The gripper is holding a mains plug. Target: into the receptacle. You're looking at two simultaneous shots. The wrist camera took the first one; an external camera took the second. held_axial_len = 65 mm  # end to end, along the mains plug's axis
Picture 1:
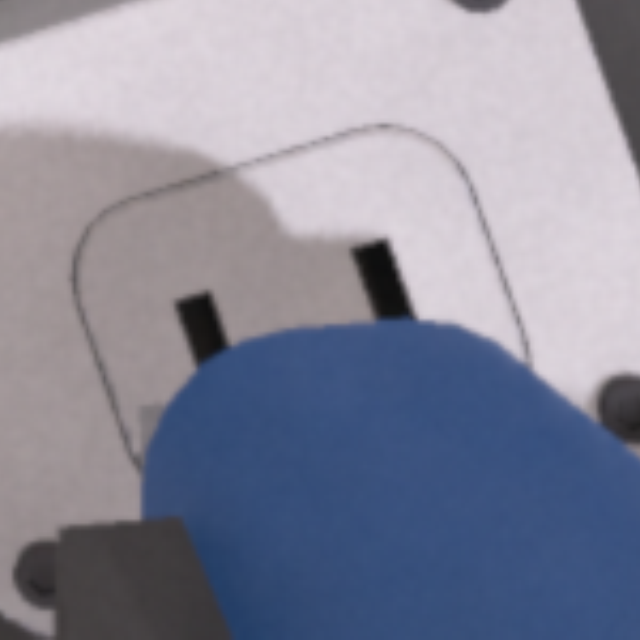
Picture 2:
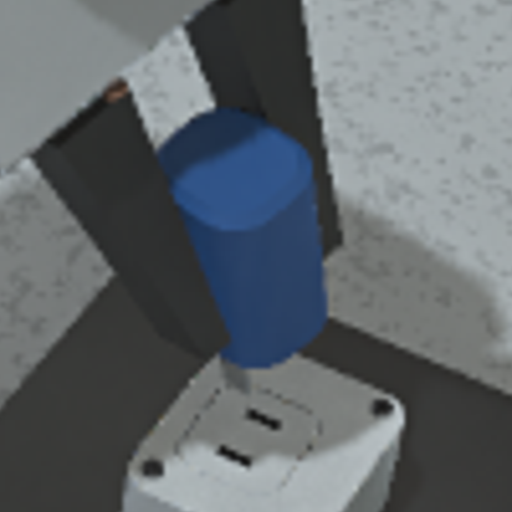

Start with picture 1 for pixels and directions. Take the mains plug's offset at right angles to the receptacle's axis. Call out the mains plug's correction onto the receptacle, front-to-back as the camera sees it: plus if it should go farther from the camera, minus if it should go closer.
-3.0 mm

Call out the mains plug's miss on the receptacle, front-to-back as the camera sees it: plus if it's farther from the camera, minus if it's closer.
+3.0 mm

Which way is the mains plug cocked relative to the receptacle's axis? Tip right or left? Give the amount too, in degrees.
17 degrees left

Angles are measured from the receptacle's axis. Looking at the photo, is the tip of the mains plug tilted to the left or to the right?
To the left.

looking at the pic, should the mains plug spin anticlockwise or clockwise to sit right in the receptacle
anticlockwise

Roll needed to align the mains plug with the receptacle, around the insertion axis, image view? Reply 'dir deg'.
ccw 17
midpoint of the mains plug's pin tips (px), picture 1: (249, 443)
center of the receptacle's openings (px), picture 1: (298, 321)
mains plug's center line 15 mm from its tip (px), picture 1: (328, 538)
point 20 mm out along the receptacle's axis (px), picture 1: (305, 420)
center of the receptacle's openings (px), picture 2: (248, 438)
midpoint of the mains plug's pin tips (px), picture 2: (260, 366)
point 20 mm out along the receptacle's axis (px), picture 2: (262, 366)
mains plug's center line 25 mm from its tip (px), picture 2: (249, 291)
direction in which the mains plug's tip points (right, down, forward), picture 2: [0.21, 0.59, 0.78]
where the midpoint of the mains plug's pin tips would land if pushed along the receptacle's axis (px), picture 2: (250, 422)
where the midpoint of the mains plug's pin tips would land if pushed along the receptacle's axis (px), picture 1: (248, 364)

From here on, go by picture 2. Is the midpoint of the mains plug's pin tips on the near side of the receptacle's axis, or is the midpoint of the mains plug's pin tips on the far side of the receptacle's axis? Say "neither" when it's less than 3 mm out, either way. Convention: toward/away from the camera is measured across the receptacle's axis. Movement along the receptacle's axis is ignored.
far side

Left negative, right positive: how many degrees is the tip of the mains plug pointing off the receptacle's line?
11°

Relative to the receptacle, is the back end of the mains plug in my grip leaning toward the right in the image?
No
